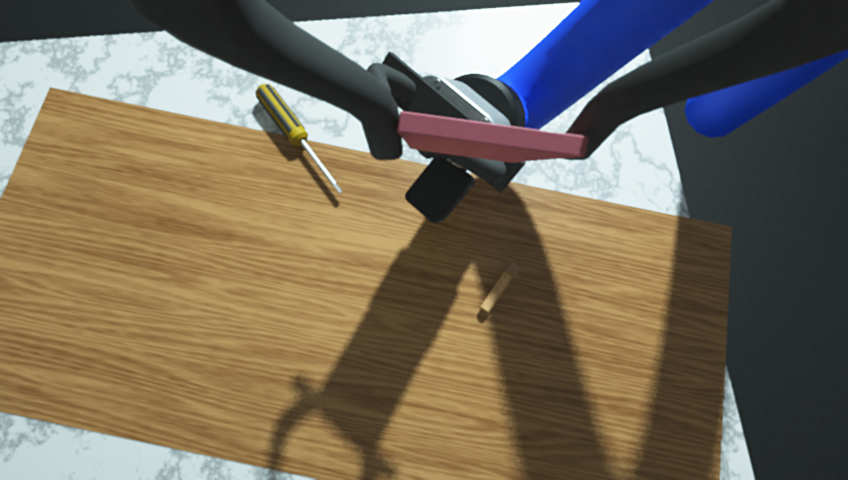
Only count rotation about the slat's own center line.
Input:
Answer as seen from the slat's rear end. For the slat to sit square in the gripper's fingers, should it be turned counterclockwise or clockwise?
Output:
counterclockwise

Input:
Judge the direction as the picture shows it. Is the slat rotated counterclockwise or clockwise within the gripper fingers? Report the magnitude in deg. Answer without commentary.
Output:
8° clockwise

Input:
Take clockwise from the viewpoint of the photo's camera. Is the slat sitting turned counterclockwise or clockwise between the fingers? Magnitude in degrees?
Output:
8° clockwise
